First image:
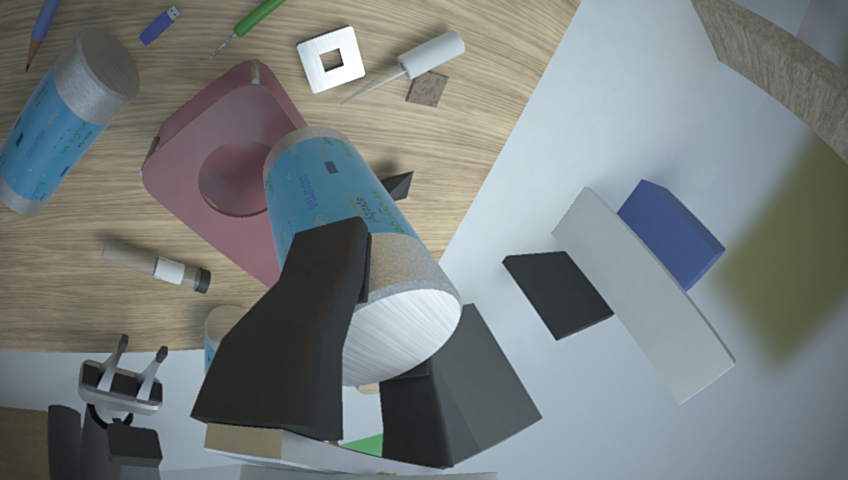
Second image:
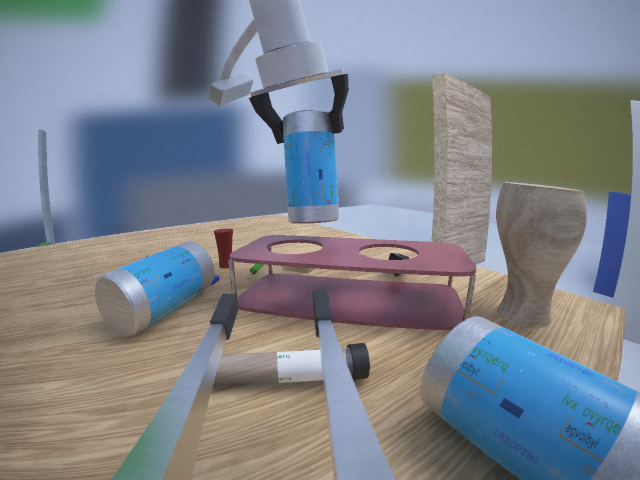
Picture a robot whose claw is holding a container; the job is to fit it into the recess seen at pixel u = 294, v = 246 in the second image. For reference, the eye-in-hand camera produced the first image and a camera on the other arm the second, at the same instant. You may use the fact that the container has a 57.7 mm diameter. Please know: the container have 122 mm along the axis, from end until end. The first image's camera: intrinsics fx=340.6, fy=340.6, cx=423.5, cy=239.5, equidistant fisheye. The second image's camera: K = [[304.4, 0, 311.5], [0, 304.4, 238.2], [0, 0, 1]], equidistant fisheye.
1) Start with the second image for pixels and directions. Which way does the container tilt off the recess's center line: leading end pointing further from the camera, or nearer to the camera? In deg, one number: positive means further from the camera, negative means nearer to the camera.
-5
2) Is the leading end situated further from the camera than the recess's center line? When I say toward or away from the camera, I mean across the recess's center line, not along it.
Yes
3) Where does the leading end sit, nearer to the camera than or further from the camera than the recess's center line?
Further
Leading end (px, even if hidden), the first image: (311, 170)
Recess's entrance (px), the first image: (243, 181)
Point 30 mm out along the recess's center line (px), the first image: (243, 212)
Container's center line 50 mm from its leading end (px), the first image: (332, 220)
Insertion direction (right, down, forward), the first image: [-0.41, -0.69, 0.60]
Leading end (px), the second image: (313, 221)
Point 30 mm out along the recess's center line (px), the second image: (293, 217)
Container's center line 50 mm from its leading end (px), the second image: (311, 177)
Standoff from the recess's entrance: 19.0 mm
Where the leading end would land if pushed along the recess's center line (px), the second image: (314, 237)
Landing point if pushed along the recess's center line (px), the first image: (306, 154)
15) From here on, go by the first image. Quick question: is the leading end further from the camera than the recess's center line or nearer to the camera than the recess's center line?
Nearer
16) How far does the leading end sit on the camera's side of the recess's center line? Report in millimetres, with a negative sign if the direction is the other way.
12.3
